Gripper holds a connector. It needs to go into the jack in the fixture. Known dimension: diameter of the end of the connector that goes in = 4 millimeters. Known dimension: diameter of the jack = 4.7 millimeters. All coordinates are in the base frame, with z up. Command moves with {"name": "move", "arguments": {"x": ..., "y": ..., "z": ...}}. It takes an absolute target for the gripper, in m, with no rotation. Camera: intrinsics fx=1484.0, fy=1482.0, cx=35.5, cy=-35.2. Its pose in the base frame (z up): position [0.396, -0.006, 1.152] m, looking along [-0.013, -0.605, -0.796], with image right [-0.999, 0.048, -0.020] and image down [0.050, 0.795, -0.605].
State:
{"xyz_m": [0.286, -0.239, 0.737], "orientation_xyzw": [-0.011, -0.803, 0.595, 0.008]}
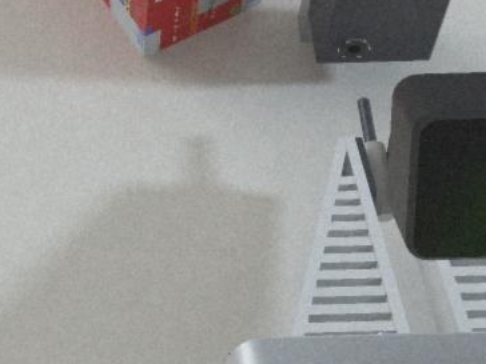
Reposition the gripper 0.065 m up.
{"name": "move", "arguments": {"x": 0.286, "y": -0.239, "z": 0.802}}
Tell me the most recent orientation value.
[-0.011, -0.803, 0.595, 0.008]
